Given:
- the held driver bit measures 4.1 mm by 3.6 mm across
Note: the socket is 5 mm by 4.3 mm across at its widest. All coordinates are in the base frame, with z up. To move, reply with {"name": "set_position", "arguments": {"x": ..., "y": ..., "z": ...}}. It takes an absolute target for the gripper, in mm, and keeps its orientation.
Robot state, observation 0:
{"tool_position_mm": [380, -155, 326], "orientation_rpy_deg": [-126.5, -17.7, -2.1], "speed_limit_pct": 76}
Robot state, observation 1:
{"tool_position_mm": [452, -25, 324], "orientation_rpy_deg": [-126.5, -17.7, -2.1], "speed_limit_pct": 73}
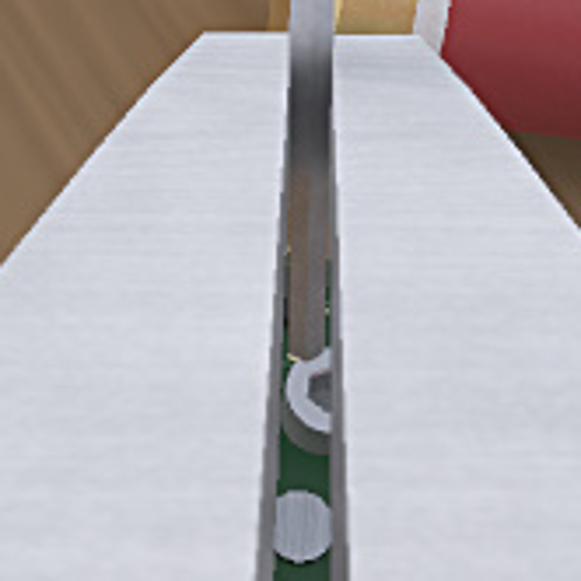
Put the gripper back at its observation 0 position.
{"name": "set_position", "arguments": {"x": 380, "y": -155, "z": 326}}
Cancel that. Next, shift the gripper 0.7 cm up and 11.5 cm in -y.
{"name": "set_position", "arguments": {"x": 452, "y": -140, "z": 331}}
